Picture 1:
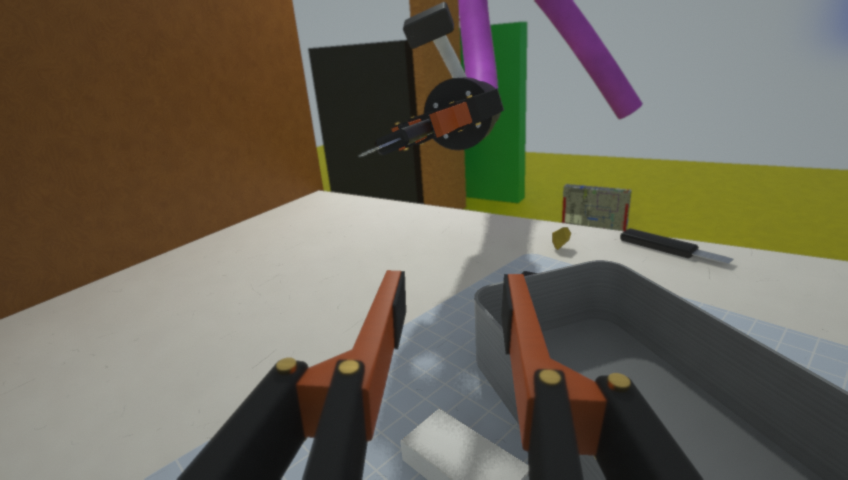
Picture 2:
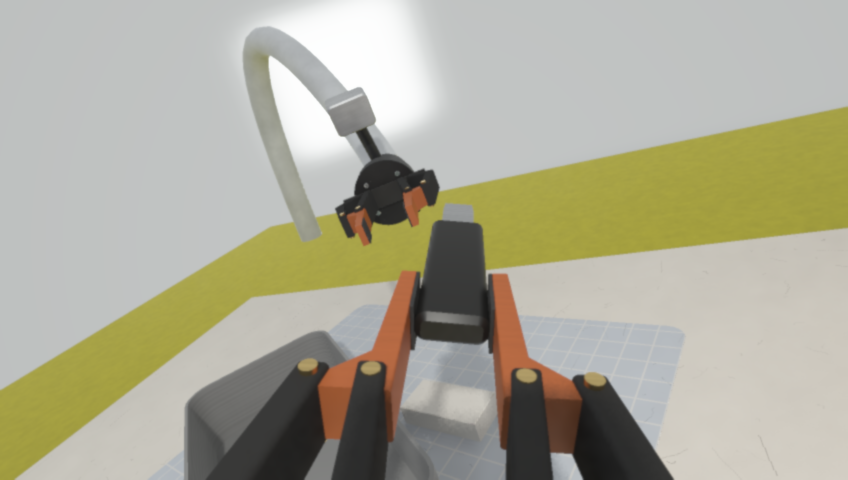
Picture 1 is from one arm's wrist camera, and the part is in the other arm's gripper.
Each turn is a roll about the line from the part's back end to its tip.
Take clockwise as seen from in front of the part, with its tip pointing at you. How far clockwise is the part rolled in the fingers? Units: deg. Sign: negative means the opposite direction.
-3
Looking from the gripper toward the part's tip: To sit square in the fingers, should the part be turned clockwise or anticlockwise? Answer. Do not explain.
Anticlockwise
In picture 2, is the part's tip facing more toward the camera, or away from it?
Away
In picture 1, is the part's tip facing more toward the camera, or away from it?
Toward
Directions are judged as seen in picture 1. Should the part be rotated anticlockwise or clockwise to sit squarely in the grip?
Clockwise
